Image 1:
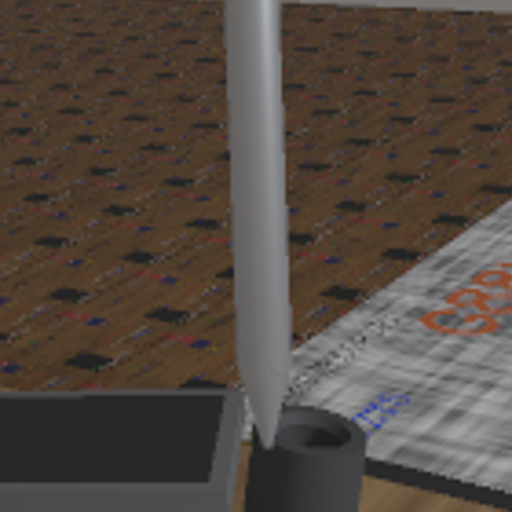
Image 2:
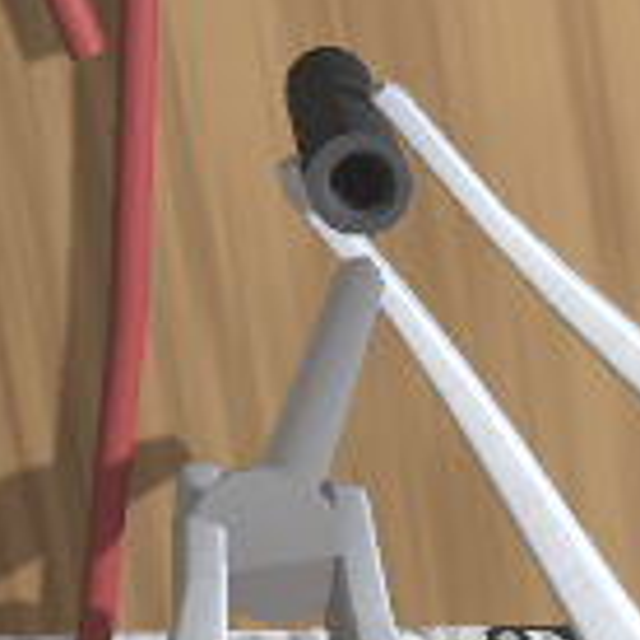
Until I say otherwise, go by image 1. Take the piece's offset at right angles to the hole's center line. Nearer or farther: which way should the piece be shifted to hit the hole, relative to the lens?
Farther
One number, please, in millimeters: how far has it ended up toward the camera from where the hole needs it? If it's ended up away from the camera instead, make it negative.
+6 mm
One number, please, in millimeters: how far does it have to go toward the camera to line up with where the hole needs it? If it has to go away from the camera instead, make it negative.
-6 mm
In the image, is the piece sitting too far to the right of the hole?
No
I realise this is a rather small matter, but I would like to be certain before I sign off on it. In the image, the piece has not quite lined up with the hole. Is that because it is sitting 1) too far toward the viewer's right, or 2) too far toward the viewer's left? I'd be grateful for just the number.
2
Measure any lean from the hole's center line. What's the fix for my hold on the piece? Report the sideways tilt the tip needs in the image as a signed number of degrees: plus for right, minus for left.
-9°
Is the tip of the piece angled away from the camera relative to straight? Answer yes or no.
no
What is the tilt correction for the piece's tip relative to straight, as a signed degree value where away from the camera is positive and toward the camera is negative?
+8°
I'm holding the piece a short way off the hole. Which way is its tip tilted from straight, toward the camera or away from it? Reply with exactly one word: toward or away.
toward
